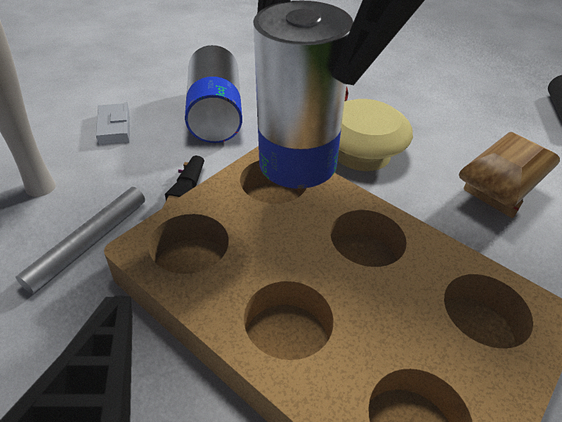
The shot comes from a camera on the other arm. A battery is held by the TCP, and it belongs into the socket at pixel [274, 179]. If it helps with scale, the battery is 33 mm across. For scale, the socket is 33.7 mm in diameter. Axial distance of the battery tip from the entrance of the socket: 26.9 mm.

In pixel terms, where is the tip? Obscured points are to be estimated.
(298, 162)
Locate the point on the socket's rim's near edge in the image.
(271, 203)
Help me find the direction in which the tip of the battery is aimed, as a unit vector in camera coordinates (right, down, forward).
[0.00, 0.69, 0.72]
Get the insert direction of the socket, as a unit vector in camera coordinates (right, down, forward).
[-0.05, 0.71, 0.71]
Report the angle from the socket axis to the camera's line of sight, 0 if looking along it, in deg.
49°
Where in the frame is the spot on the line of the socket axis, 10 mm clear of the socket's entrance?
(274, 164)
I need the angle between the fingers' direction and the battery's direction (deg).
26°
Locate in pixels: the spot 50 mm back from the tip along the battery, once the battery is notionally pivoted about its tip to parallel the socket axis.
(308, 50)
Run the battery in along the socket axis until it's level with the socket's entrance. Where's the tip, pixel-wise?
(293, 207)
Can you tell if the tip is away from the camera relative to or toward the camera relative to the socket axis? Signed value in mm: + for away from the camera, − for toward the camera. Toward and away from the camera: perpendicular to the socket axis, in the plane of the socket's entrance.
-18
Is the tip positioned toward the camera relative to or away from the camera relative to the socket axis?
Toward
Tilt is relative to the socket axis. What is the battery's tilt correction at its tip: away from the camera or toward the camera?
The tip needs 2° toward the camera.
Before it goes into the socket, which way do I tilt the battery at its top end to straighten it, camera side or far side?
Far side
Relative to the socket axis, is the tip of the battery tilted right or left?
Right
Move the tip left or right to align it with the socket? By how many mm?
Left, 10 mm
